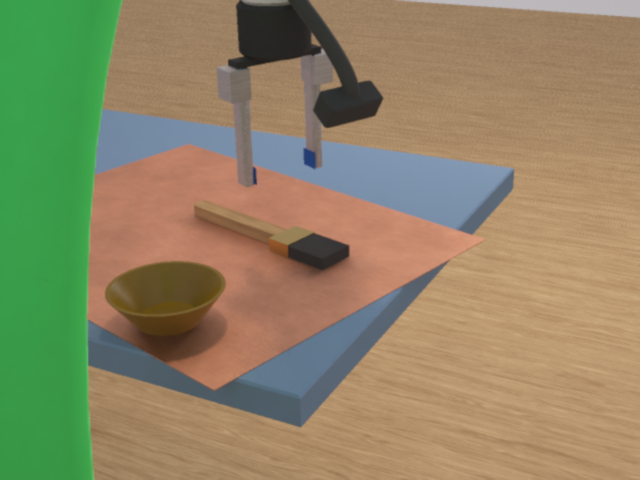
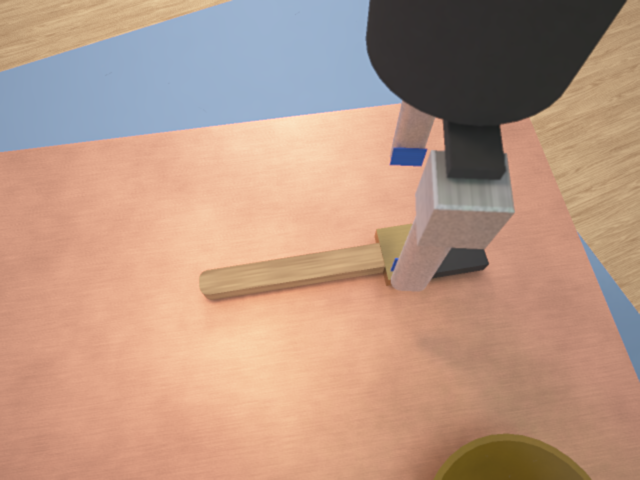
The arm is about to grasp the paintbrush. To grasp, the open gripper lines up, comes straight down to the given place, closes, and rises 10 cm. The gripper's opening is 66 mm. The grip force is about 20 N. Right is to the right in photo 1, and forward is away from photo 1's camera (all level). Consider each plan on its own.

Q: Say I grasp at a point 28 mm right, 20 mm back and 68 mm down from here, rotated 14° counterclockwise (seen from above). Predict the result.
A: It's held firmly, and lifts cleanly.

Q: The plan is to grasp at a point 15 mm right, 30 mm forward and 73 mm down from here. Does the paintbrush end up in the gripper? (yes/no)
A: no

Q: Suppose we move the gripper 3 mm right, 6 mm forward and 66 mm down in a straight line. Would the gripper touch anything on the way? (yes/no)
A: no

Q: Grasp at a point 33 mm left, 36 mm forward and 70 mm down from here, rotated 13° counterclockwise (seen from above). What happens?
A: It's held firmly, and lifts cleanly.

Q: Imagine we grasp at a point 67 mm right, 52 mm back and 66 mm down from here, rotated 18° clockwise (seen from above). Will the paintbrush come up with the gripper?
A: No.

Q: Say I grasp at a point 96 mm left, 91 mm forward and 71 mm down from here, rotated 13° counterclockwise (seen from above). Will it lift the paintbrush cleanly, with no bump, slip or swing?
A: Yes

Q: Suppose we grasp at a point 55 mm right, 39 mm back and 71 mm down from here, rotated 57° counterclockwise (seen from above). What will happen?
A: It slips out as the fingers close.

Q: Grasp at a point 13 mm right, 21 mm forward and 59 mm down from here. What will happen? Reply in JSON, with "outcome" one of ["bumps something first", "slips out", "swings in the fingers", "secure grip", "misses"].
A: {"outcome": "misses"}

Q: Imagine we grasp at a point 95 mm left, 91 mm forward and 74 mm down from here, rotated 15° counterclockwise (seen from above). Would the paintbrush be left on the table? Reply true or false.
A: false

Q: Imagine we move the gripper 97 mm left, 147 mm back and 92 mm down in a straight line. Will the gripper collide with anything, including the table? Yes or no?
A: Yes

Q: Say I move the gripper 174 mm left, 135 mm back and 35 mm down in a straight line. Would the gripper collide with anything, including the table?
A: No.

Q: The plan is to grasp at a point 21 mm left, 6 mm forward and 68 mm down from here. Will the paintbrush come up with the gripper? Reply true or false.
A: false

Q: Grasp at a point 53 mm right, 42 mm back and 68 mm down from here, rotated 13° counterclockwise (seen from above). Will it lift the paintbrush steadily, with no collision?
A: Yes

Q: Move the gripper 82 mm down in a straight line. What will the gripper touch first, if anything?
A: The table
